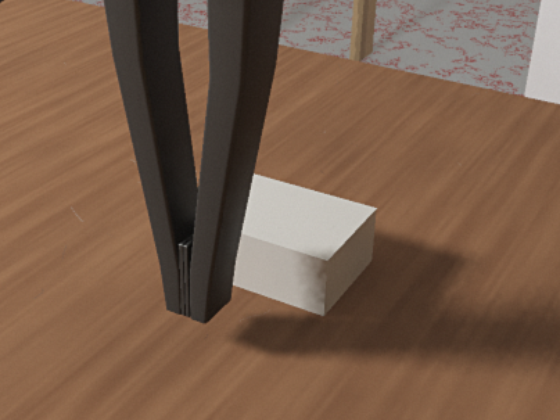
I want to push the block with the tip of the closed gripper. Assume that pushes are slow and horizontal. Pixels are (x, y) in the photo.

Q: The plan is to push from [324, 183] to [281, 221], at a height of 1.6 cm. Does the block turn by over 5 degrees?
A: No
